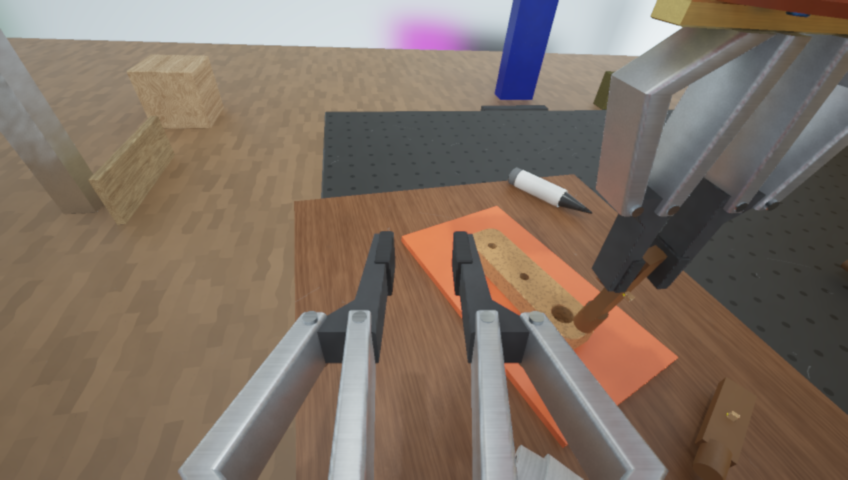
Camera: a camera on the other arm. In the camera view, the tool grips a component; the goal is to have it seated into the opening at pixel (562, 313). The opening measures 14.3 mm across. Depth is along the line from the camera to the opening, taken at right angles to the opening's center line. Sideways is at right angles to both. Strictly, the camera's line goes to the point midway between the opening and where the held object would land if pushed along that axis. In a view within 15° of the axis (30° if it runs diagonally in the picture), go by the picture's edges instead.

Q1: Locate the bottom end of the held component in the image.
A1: (583, 324)

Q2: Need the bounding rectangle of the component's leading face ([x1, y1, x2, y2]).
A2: [573, 315, 592, 333]

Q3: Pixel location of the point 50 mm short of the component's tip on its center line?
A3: (635, 272)

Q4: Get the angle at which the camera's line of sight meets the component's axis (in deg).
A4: 45°

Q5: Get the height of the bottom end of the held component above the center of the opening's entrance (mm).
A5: 13 mm

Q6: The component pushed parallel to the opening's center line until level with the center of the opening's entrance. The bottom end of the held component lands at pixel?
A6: (575, 336)

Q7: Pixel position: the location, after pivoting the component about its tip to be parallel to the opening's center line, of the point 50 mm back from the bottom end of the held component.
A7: (620, 264)

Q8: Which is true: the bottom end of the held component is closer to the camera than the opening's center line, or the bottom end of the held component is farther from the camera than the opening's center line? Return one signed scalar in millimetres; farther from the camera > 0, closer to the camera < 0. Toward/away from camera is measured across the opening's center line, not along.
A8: -12

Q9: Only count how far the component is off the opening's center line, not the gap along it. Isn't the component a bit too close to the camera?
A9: Yes

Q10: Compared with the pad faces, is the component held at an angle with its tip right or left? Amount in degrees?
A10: Left, 6°

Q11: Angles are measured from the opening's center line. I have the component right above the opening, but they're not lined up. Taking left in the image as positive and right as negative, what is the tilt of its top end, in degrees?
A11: -8°

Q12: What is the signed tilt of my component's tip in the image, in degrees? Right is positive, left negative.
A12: -8°

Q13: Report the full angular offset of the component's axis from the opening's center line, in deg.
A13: 8°
